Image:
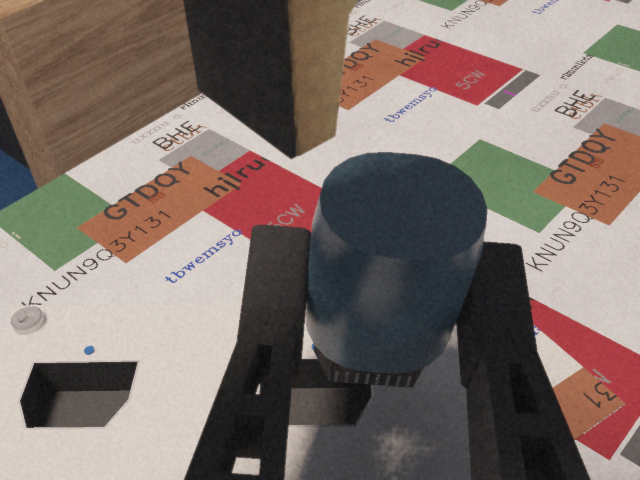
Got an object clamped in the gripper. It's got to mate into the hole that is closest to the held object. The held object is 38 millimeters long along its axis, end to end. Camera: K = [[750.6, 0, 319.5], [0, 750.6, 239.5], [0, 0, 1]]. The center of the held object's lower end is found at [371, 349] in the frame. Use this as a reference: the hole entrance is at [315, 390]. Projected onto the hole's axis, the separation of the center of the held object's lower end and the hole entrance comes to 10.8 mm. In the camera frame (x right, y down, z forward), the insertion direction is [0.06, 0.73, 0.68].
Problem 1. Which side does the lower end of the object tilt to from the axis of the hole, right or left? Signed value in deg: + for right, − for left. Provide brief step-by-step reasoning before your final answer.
Lower end at [371, 349]
30 mm back along its center line: [395, 240]
If it were straight, that would be at [368, 217]
The difference has a component of 24.0 px right
At about 7.04 px/mm, that's 24.0 / 7.04 = 3.4 mm
Its tail end leans asin(3.4 / 30) = 7° that way, so its lower end points left
Answer: -7

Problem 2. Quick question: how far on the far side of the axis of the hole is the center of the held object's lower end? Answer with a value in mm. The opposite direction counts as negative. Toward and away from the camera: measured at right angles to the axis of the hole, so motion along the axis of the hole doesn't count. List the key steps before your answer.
Lower end at [371, 349], hole at [315, 390]
Gap along the axis ≈ 10.8 mm
Pushed straight in, it lands at [371, 386]
Its miss has a component of 1.0 px to the far side
Scale that way ≈ 4.57 px/mm
Offset = 1.0 / 4.57 = 0.2 mm
Answer: 0.2

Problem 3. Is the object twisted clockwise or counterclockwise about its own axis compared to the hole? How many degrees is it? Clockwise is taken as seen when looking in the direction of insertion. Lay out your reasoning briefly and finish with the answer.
Across its lower end, its midline runs from [313, 344] to [428, 353]
Matched to the hole, that would run from [313, 345] to [428, 352]
So it's rolled about 1° clockwise
Answer: Clockwise, 1°

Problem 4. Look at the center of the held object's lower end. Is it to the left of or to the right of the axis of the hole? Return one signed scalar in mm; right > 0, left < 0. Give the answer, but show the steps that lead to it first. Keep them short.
Lower end at [371, 349], hole at [315, 390]
Gap along the axis ≈ 10.8 mm
Pushed straight in, it lands at [371, 386]
Its miss has a component of 56.8 px right
Scale that way ≈ 5.52 px/mm
Offset = 56.8 / 5.52 = 10.3 mm
Answer: 10.3

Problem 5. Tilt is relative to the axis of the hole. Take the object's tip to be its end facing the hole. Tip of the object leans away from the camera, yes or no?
Yes

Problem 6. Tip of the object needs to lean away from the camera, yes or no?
No
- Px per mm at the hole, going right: 5.5
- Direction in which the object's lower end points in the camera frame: [-0.06, 0.62, 0.78]
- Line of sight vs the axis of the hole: 36°
